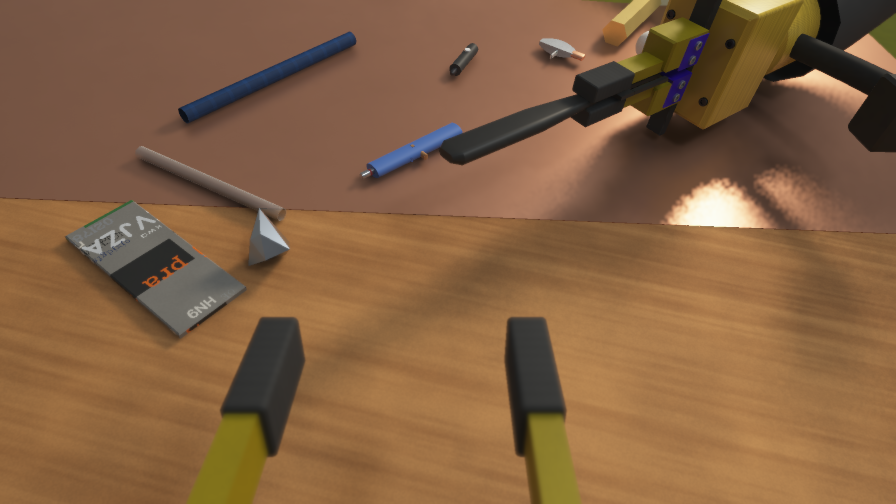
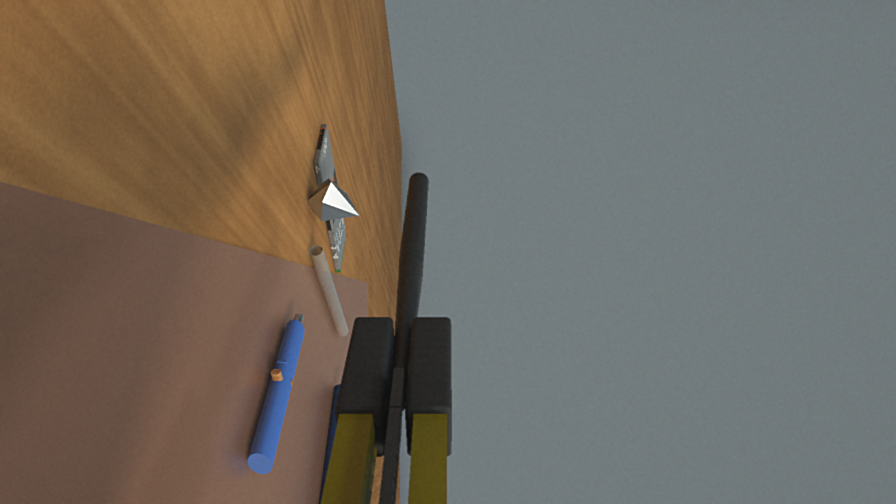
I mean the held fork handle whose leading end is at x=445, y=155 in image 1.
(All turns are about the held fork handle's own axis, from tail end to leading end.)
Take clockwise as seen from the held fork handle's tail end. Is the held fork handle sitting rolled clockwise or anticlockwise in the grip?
Clockwise
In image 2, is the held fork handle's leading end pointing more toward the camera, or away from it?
Away
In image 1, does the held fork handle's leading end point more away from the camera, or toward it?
Toward
